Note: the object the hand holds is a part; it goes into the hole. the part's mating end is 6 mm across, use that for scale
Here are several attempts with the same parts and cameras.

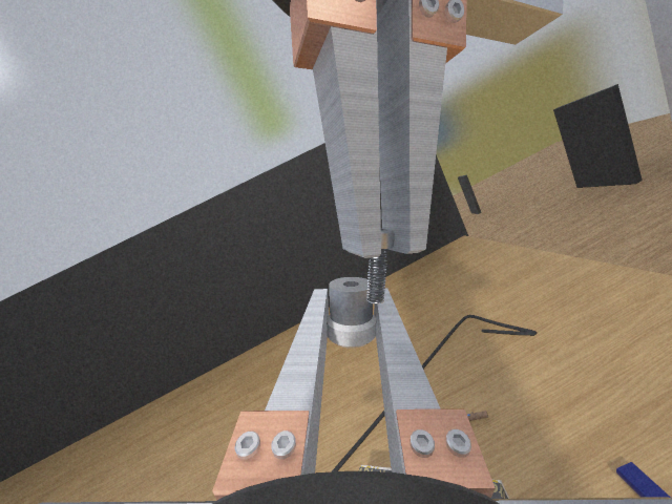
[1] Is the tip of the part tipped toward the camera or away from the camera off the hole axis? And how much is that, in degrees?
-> toward, 2 deg
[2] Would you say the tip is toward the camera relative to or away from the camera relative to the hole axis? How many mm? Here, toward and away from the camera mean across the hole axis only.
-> toward, 23 mm
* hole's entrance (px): (350, 283)
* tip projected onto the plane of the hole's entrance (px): (375, 307)

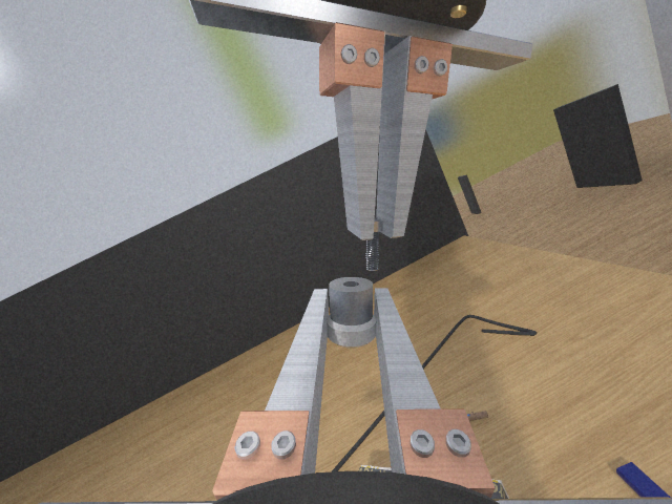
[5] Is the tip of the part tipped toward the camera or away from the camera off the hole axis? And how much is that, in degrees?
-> 0 deg
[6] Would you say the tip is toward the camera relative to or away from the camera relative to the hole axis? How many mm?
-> away, 17 mm
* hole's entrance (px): (350, 283)
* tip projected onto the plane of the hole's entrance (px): (372, 271)

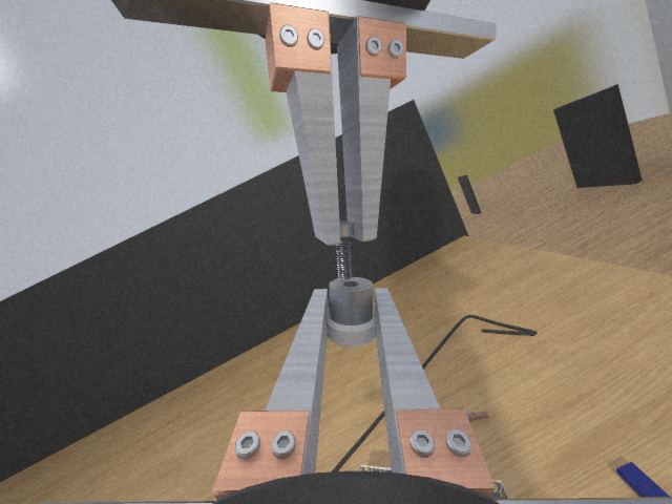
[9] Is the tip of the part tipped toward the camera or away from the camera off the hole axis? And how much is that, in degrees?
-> away, 1 deg
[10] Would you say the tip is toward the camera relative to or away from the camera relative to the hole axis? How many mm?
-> away, 3 mm
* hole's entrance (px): (350, 283)
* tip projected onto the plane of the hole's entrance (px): (345, 281)

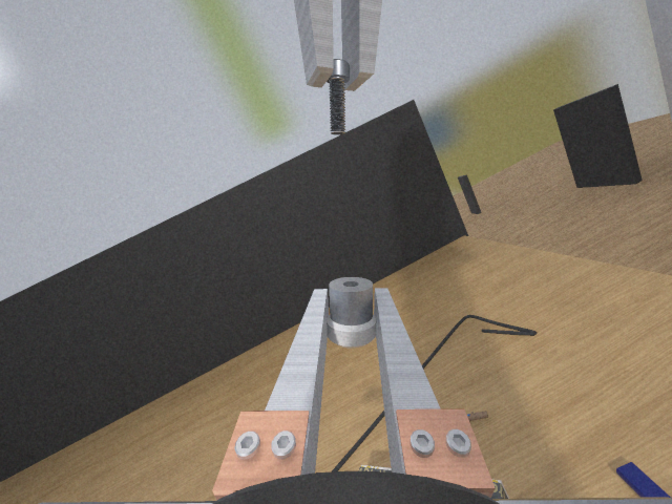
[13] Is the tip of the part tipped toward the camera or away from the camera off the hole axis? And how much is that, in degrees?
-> 0 deg
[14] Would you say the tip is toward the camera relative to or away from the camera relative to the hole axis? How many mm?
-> away, 4 mm
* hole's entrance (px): (350, 283)
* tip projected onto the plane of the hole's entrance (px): (341, 281)
